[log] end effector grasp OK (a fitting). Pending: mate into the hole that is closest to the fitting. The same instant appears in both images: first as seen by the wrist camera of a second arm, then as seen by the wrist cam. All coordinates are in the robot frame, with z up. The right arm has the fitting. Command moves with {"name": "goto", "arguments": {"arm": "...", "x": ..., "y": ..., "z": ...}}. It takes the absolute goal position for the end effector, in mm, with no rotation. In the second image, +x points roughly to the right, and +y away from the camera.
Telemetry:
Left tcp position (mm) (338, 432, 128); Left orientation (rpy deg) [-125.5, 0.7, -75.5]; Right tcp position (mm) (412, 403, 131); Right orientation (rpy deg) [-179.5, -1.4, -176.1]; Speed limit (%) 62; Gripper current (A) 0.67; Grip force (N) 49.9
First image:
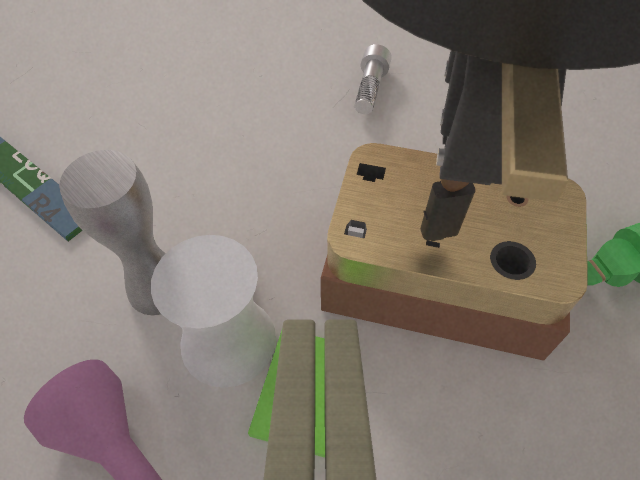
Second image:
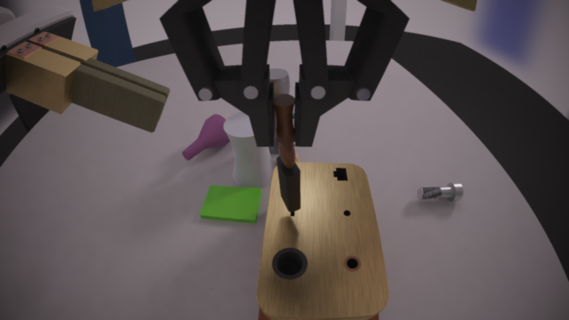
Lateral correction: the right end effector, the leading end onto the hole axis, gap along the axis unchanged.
{"name": "goto", "arguments": {"arm": "right", "x": 413, "y": 404, "z": 131}}
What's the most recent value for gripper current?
0.67 A
